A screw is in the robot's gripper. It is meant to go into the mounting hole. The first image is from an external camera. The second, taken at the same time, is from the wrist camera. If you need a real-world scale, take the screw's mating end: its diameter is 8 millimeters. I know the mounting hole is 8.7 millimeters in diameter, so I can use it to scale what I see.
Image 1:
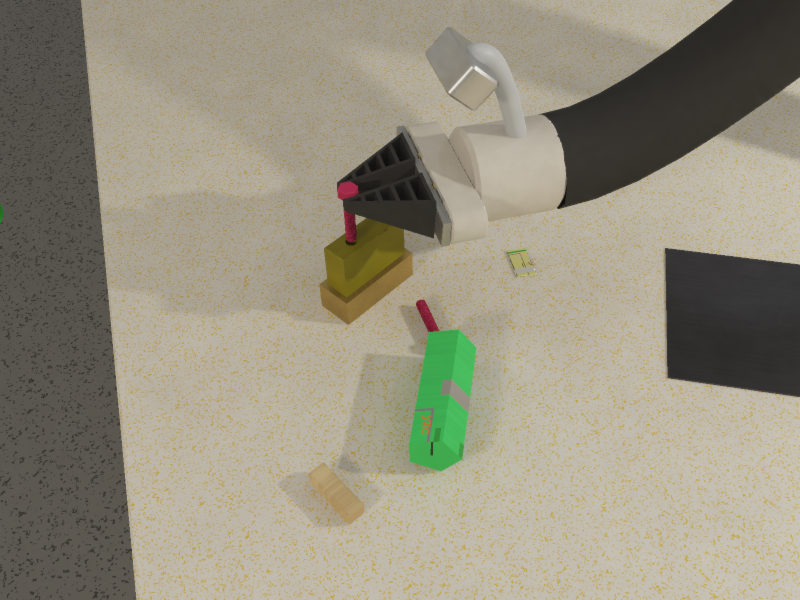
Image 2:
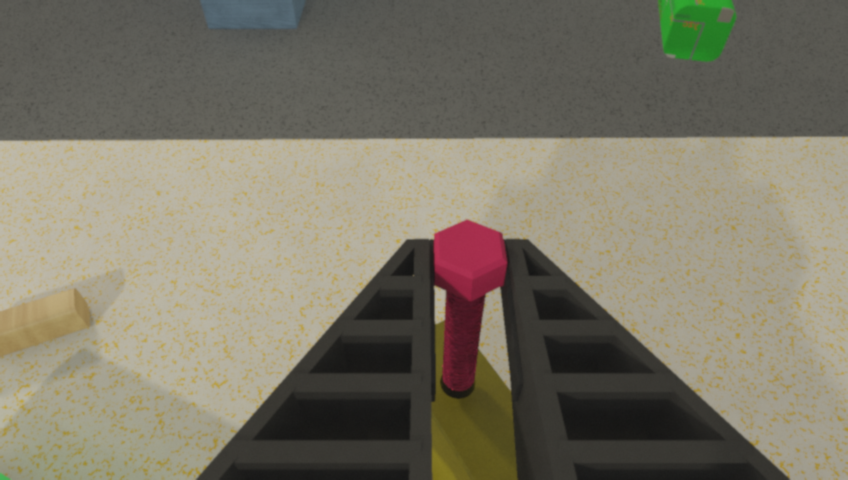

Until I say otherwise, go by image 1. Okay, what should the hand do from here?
It's lined up and straight, so slide it straight in.
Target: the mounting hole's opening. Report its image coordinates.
(351, 241)
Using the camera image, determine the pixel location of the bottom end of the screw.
(351, 238)
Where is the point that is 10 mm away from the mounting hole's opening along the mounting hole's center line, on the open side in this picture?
(350, 231)
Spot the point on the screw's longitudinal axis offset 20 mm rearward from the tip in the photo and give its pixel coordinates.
(349, 217)
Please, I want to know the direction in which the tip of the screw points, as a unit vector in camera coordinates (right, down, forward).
[0.01, 0.67, 0.74]
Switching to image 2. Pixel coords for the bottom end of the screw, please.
(458, 376)
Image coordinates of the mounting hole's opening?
(457, 382)
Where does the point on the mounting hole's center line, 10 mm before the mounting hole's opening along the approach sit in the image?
(459, 361)
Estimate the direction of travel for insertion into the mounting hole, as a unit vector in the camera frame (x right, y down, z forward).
[0.00, 0.68, 0.73]
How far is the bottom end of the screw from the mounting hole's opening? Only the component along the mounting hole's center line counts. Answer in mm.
3.2 mm
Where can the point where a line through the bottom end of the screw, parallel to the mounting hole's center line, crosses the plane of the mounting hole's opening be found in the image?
(457, 382)
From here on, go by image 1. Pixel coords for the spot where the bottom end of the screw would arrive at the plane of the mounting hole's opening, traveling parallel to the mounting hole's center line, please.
(351, 241)
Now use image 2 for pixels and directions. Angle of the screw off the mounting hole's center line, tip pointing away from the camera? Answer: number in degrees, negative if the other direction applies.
0
